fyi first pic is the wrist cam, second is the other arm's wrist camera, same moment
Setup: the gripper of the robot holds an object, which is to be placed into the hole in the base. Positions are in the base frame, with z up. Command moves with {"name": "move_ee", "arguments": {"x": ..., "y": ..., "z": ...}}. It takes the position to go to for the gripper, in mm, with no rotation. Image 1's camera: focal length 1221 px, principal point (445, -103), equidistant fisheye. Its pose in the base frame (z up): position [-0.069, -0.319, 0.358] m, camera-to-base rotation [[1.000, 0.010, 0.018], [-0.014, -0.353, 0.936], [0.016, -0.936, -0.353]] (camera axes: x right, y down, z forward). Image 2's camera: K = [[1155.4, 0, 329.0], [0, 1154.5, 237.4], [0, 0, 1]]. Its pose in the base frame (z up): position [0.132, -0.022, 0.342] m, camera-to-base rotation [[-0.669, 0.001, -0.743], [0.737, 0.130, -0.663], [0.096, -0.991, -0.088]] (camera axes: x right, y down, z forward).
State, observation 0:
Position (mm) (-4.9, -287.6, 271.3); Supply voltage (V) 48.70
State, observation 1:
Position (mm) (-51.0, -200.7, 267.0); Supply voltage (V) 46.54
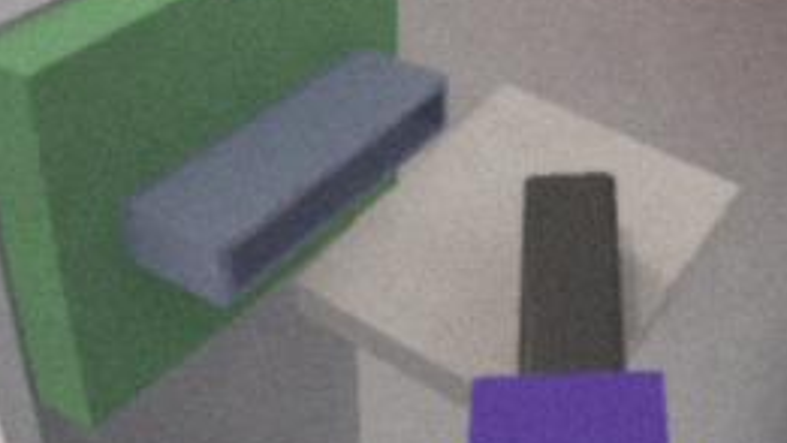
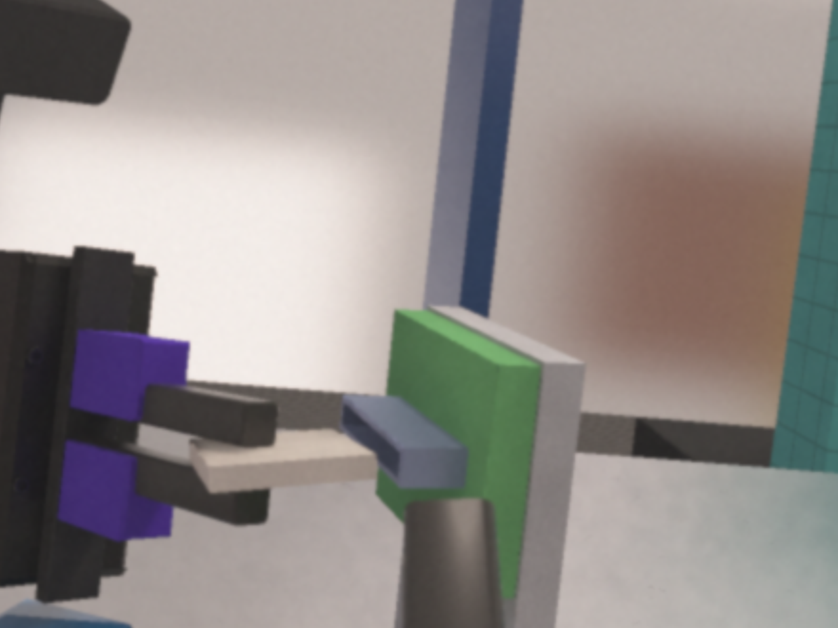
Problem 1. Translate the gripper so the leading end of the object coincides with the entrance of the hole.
{"name": "move_ee", "arguments": {"x": -58.4, "y": -202.4, "z": 269.0}}
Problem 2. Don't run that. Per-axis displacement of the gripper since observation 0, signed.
(-46.1, 86.9, -4.3)
